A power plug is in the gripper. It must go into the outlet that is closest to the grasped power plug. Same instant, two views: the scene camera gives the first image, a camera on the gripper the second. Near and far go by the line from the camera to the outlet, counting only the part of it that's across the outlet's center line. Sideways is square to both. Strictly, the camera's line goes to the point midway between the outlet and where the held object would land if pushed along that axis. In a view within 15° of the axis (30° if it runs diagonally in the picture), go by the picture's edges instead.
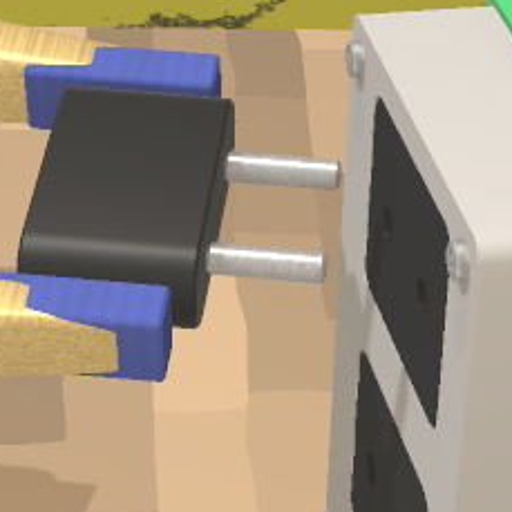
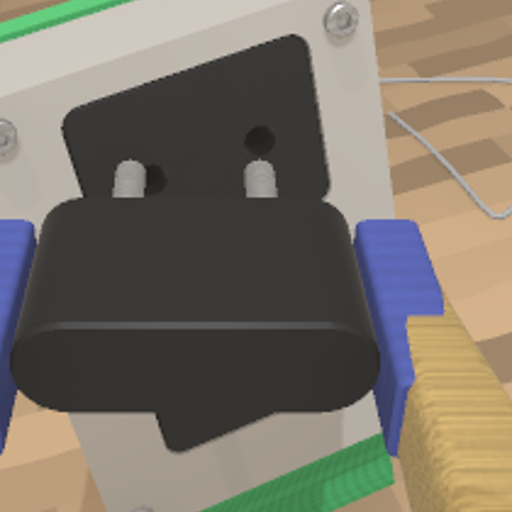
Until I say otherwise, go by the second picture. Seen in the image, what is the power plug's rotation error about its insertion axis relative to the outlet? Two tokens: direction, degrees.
clockwise 12
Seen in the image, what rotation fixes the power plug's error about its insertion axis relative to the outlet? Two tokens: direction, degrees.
anticlockwise 12
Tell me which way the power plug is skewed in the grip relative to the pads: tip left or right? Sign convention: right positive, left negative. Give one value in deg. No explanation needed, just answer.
0
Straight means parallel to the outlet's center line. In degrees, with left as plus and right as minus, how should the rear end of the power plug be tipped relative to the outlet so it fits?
-18°
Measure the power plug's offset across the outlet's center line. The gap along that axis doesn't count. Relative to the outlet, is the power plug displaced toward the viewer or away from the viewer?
Toward the viewer
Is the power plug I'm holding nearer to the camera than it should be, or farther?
It's nearer than it should be.
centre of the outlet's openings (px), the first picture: (404, 259)
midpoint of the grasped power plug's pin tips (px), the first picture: (333, 220)
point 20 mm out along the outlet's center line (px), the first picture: (264, 271)
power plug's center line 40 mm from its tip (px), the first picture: (50, 197)
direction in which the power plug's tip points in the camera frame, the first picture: [0.99, 0.08, -0.07]
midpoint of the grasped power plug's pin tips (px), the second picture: (195, 170)
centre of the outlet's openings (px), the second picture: (206, 160)
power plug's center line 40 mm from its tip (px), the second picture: (195, 366)
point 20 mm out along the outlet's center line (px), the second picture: (251, 222)
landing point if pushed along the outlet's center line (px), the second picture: (176, 143)
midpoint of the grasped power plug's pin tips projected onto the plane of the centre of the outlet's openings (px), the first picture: (399, 215)
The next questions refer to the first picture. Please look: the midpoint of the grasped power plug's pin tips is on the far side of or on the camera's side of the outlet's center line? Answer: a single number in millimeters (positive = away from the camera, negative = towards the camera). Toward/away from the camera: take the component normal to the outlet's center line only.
0.8
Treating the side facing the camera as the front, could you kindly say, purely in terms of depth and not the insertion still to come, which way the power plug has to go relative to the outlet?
Toward the front
